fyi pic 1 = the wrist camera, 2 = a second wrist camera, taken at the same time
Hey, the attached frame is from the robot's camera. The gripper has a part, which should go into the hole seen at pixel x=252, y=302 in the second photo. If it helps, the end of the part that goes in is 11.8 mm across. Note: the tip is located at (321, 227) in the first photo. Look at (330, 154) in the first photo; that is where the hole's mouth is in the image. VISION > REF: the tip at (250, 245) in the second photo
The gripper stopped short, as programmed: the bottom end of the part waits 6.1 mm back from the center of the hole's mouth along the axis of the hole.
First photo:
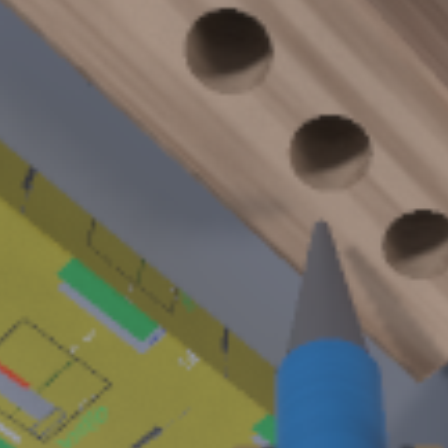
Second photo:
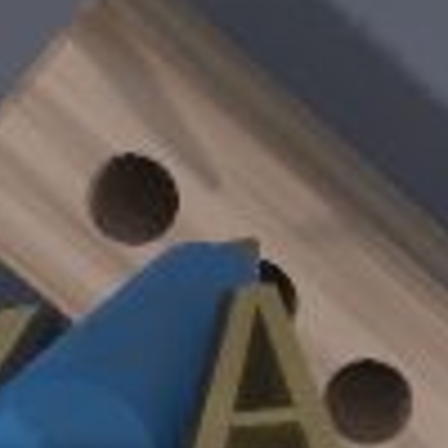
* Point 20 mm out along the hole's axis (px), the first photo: (330, 220)
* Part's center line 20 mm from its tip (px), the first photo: (324, 303)
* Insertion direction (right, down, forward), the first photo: [-0.01, -0.66, 0.76]
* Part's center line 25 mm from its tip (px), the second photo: (220, 282)
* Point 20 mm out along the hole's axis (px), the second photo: (235, 341)
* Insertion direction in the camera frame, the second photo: [0.03, -0.24, 0.97]
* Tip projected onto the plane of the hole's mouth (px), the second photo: (255, 237)
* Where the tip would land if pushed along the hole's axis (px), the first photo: (321, 207)
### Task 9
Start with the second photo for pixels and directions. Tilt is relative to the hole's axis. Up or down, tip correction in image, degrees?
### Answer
Up 2°
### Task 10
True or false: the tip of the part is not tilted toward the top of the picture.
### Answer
True
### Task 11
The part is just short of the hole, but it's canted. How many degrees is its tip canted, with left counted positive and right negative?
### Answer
-2°
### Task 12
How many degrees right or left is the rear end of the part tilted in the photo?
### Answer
2° left.
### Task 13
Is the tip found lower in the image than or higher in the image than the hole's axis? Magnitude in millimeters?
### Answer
9 mm higher
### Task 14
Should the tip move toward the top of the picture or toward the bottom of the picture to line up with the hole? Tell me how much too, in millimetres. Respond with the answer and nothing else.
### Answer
9 mm down
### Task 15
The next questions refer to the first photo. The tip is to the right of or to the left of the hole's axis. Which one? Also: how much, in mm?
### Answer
1 mm left
